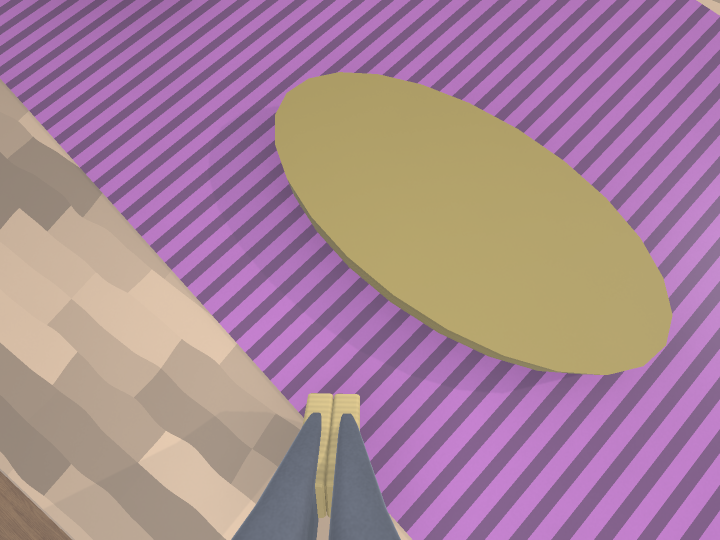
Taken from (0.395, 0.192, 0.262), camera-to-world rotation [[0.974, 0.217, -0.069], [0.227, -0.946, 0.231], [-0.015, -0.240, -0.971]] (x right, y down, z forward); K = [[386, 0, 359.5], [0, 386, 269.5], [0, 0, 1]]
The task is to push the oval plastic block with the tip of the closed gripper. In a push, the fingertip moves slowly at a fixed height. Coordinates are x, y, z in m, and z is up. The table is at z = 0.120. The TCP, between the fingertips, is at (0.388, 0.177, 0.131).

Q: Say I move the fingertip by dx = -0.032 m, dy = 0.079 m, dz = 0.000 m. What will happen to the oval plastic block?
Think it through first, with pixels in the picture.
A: The push goes from (334, 409) to (303, 171).
In the picture, it goes mostly up.
The center of mass is at (454, 215).
The push's line passes left of the center of mass.
Pushing up, left of the center of mass, turns it clockwise.
Answer: It slides, and turns clockwise by about 15° (seen from above).
